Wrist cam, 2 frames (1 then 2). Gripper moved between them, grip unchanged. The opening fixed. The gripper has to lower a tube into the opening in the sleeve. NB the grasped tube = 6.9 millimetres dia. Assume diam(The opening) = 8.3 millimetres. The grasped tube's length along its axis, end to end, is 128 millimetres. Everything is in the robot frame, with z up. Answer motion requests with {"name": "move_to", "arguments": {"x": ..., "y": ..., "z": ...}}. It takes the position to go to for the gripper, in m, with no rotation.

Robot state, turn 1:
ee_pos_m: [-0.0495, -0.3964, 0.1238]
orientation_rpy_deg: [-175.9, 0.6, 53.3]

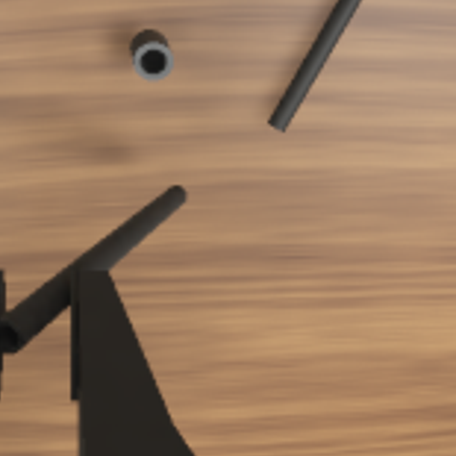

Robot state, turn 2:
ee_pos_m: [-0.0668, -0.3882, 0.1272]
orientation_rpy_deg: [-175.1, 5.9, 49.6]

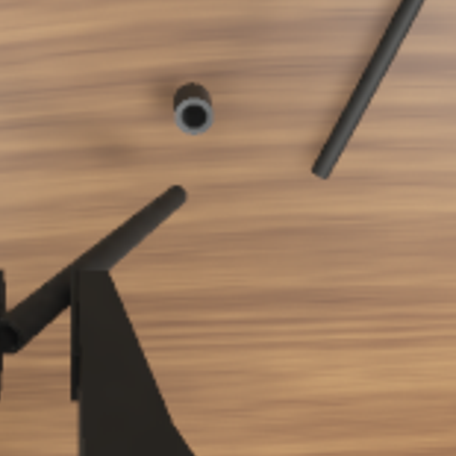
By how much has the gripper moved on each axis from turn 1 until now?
[-0.0173, 0.0082, 0.0034]

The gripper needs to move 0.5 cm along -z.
{"name": "move_to", "arguments": {"x": -0.0668, "y": -0.3882, "z": 0.1222}}

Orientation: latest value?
[-175.1, 5.9, 49.6]
